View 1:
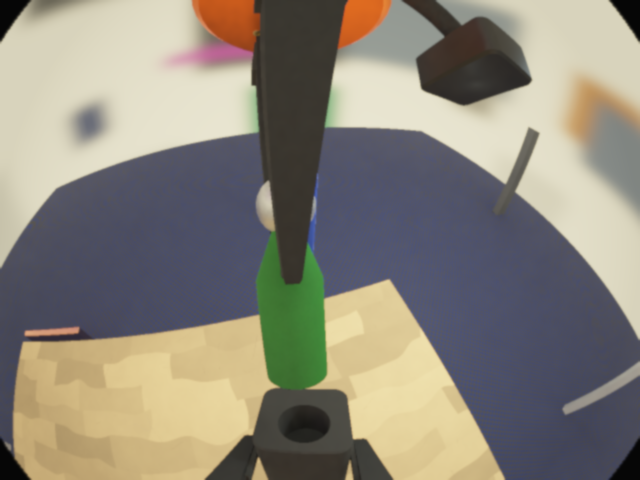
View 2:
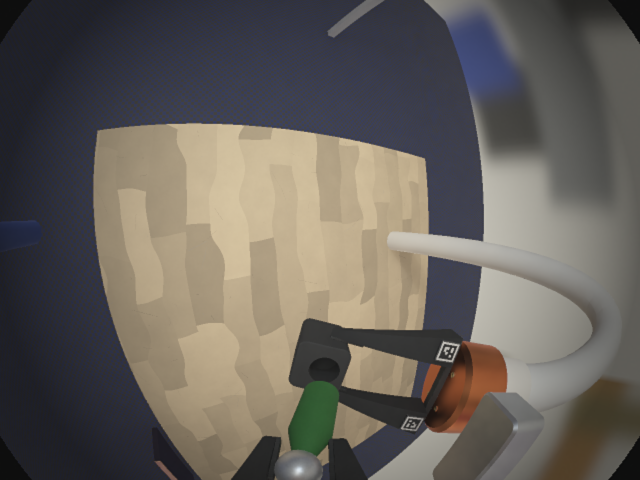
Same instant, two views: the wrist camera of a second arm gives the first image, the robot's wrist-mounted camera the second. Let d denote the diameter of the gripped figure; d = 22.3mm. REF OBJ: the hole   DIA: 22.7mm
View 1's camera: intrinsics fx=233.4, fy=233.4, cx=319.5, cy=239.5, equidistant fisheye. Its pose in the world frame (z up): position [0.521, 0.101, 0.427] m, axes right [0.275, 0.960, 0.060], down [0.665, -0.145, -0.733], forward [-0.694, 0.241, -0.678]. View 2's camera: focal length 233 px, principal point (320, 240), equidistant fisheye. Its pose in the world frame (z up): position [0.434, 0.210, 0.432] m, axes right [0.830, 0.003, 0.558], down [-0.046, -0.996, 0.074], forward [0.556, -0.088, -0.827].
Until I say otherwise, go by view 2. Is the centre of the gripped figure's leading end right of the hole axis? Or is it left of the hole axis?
left

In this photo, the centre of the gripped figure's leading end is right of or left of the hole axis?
left

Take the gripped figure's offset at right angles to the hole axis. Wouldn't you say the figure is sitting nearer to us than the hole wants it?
No

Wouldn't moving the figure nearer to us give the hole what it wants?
Yes

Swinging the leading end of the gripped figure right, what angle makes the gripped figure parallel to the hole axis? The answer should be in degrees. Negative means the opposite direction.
-9.1

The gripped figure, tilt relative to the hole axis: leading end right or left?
right
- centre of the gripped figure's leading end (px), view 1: (297, 373)
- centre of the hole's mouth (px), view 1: (304, 422)
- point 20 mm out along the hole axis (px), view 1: (302, 393)
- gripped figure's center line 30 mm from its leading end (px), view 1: (290, 297)
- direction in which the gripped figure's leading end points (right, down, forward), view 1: [0.05, 1.00, 0.00]
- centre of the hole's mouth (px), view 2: (324, 370)
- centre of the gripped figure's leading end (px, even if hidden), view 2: (321, 394)
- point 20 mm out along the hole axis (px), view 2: (324, 385)
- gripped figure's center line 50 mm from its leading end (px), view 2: (304, 453)
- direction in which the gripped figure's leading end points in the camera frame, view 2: [0.16, 0.01, 0.99]
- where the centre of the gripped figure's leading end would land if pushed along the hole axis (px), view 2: (321, 371)
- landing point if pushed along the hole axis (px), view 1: (300, 419)

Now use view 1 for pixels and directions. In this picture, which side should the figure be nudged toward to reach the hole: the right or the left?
It should be nudged toward the right.
